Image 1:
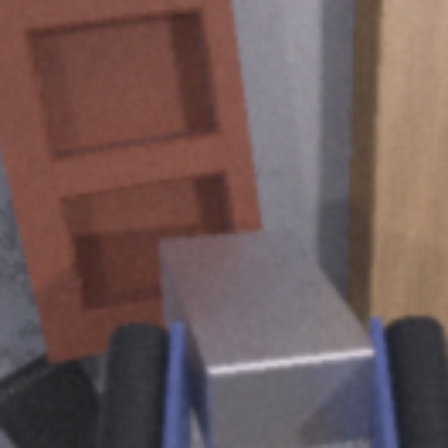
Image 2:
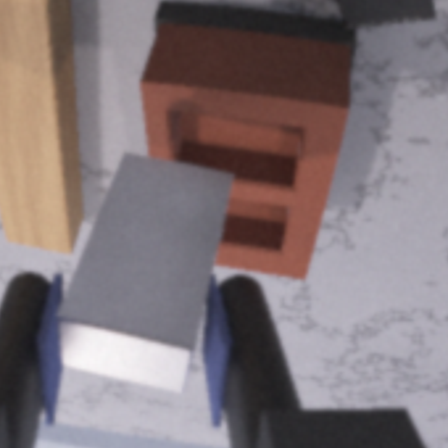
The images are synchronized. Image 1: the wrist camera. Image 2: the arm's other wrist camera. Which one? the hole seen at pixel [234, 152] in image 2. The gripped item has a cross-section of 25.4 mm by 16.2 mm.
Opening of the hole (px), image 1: [154, 243]
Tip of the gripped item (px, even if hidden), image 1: [226, 272]
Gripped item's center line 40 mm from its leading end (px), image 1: [279, 377]
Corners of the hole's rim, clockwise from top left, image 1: [63, 201], [223, 174], [239, 283], [86, 312]
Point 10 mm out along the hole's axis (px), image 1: [159, 254]
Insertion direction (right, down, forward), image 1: [-0.23, -0.30, 0.92]
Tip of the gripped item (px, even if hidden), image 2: [176, 187]
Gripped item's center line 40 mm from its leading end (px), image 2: [133, 321]
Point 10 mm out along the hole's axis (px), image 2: [228, 182]
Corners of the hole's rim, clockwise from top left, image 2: [169, 112], [303, 130], [293, 190], [173, 172]
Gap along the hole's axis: 17 mm
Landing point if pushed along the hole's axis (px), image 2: [189, 135]
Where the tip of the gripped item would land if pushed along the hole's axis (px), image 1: [212, 252]

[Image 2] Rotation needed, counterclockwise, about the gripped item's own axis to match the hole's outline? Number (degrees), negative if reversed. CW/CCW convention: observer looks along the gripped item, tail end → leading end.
5.6

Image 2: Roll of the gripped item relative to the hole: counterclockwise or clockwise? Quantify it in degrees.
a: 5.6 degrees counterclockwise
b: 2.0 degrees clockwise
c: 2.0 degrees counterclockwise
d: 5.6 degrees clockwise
d

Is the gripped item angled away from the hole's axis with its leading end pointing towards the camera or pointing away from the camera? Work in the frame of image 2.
Away

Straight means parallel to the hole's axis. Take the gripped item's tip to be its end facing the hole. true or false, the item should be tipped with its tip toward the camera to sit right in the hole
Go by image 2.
true

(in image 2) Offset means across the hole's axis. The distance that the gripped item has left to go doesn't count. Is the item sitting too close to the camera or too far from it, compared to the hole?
Too close

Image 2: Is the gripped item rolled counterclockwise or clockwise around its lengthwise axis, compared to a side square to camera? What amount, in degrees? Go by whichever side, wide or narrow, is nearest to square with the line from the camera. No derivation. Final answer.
Counterclockwise, 7.5 degrees
